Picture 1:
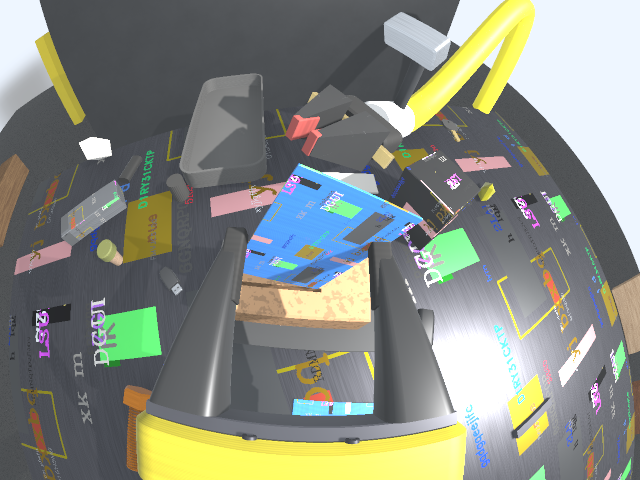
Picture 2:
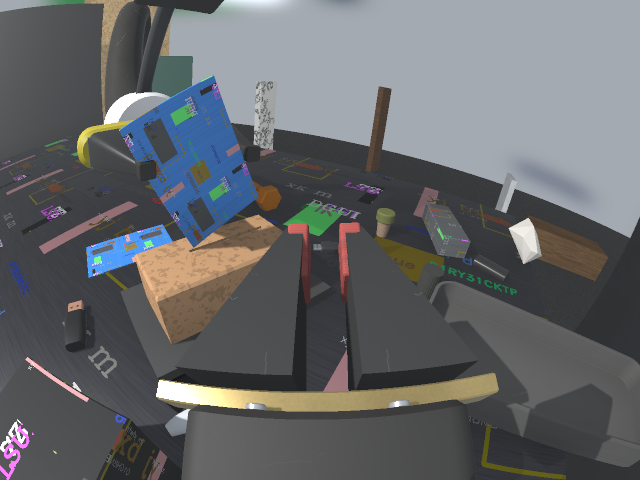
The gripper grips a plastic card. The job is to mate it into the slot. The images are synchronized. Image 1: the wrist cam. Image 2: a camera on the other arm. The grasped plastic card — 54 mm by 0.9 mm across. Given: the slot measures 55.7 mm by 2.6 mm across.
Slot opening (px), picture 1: x=277, y=286
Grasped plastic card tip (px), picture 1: x=276, y=280
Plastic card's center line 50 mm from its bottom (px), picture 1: x=318, y=242
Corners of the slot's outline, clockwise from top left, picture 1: x=235, y=280, x=321, y=288, x=321, y=292, x=234, y=284
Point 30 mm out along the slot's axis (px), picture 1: x=275, y=269
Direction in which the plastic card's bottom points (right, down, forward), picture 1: [-0.49, 0.46, 0.74]
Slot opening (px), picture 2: x=227, y=238
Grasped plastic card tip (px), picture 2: x=226, y=221
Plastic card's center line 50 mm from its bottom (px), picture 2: x=194, y=158
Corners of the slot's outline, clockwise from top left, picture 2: x=188, y=250, x=260, y=225, x=263, y=227, x=189, y=252
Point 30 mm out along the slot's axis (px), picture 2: x=225, y=196
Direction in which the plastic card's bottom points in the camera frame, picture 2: [0.15, 0.63, 0.76]
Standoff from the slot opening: 12.6 mm
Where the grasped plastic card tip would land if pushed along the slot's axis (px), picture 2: x=227, y=238
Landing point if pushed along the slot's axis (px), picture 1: x=277, y=286
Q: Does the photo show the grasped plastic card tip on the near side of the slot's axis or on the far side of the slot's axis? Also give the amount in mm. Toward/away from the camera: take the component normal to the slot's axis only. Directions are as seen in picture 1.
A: Far side, 0.1 mm
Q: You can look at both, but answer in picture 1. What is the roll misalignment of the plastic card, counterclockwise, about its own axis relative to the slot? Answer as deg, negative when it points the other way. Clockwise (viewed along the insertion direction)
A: 1.3
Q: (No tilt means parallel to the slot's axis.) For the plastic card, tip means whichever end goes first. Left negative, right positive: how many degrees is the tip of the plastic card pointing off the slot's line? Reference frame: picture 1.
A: -23.8°
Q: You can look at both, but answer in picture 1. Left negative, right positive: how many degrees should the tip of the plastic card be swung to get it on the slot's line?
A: 23.8°
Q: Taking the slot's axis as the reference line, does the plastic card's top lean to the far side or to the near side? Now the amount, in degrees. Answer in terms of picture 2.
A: Near side, 14.7 degrees
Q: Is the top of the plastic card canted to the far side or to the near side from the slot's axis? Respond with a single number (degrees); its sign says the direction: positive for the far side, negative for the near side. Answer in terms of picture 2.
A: -14.7
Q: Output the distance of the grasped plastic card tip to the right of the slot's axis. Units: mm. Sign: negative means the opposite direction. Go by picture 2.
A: 0.1
